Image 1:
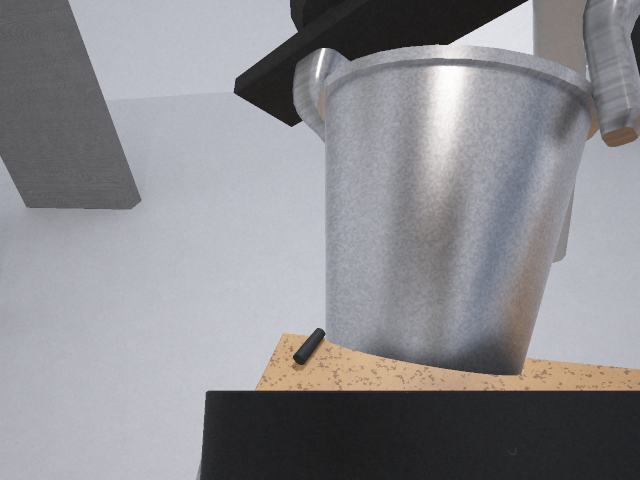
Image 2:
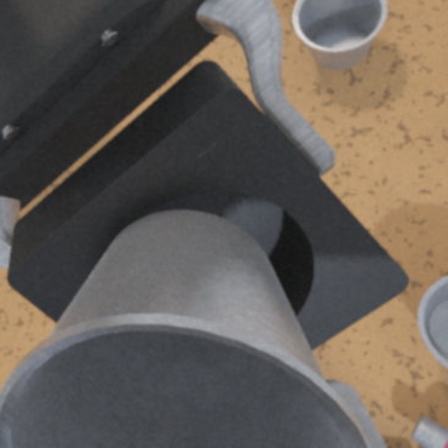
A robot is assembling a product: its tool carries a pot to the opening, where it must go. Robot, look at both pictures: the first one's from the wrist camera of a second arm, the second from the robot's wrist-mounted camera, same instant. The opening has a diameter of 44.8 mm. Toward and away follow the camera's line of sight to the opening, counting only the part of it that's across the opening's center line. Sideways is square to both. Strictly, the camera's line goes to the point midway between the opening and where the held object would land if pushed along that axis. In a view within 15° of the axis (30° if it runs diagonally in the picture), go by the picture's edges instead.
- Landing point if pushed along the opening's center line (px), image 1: (421, 390)
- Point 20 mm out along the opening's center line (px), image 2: (233, 349)
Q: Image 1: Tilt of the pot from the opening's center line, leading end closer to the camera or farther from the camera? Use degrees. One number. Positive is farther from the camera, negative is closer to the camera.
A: 9
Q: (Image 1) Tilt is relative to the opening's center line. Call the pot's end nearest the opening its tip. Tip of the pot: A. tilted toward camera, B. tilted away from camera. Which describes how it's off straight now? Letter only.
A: B
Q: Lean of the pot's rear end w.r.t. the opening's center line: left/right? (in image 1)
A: Right
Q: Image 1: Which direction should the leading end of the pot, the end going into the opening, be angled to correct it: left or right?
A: right
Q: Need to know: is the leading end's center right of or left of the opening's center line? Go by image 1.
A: Right
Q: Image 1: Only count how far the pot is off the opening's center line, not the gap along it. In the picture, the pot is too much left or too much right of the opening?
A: Too much right
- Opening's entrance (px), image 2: (208, 283)
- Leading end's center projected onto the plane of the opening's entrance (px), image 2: (179, 266)
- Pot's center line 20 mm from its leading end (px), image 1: (433, 244)
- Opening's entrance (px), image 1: (404, 390)
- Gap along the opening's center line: 6.3 mm
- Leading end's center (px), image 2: (185, 285)
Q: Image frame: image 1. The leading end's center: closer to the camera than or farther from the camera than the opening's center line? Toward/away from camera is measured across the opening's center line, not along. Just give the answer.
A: Closer
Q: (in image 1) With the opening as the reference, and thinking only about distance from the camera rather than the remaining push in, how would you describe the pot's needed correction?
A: Further from the camera
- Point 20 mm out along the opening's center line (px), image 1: (399, 287)
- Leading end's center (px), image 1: (419, 353)
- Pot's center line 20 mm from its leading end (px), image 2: (179, 352)
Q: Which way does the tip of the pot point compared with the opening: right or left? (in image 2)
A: Right
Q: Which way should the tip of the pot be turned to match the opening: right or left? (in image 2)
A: Left
